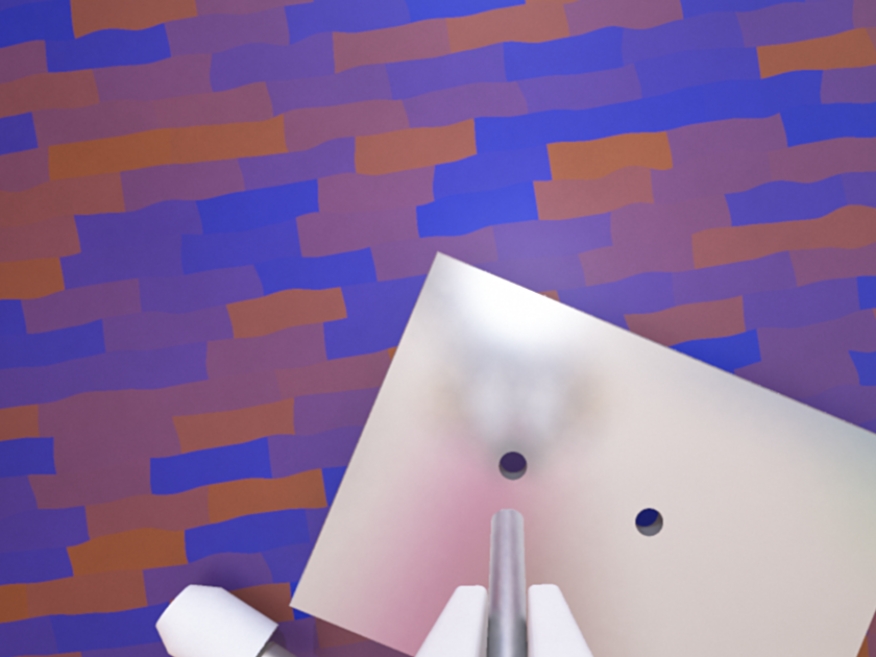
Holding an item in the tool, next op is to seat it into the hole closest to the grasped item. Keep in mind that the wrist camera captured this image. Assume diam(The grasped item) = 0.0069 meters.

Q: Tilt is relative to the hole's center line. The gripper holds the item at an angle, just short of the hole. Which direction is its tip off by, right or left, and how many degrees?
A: Left, 3.2 degrees
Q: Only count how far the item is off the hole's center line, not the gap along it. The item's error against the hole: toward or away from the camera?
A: Away
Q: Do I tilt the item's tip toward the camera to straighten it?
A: No.
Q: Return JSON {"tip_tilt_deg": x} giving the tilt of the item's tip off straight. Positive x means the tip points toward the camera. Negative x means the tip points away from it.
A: {"tip_tilt_deg": 24.6}
